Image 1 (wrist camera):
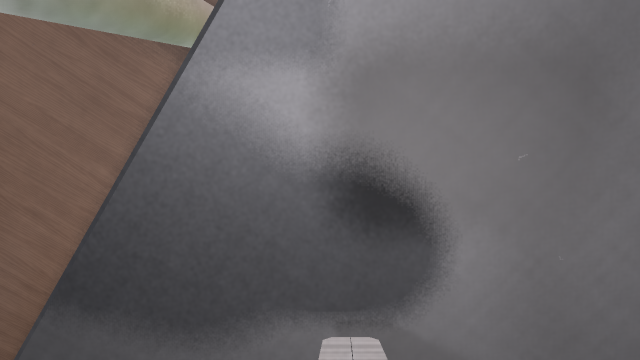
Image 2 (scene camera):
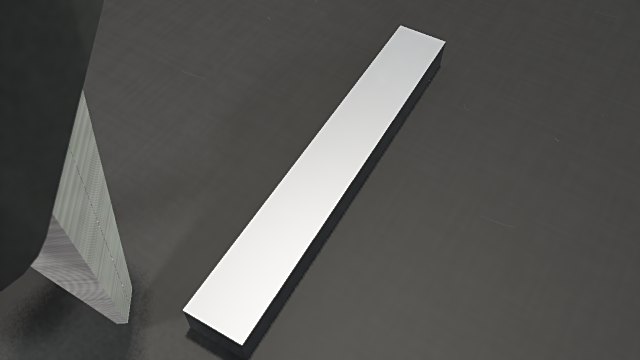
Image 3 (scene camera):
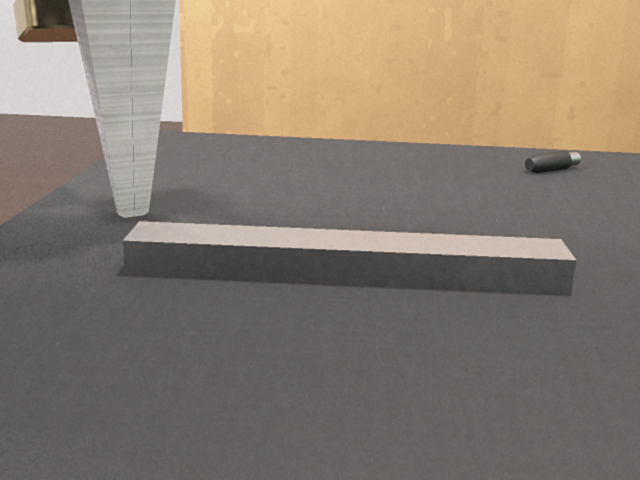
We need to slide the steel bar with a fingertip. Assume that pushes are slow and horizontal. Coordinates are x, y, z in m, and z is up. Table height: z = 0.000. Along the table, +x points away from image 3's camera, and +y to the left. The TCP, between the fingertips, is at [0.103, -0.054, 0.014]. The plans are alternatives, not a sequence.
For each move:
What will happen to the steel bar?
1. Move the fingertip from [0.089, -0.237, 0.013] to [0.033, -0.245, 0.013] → It slides, and turns clockwise by about 20° (seen from above).
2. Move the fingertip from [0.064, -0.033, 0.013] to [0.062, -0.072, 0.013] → It slides along with almost no turn.
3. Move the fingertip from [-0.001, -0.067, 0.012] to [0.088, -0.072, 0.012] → It slides, and turns clockwise by about 20° (seen from above).
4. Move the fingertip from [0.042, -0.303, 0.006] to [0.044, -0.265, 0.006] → It slides along with almost no turn.
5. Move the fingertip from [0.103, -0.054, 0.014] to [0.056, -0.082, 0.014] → It slides, and turns counterclockwise by about 10° (seen from above).
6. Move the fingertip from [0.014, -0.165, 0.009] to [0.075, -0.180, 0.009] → It slides, and turns counterclockwise by about 20° (seen from above).
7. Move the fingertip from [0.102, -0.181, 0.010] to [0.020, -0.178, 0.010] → It slides, and turns clockwise by about 25° (seen from above).
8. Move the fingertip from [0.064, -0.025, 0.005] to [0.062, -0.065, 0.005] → It slides along with almost no turn.
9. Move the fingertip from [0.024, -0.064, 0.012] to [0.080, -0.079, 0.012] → It slides, and turns clockwise by about 15° (seen from above).
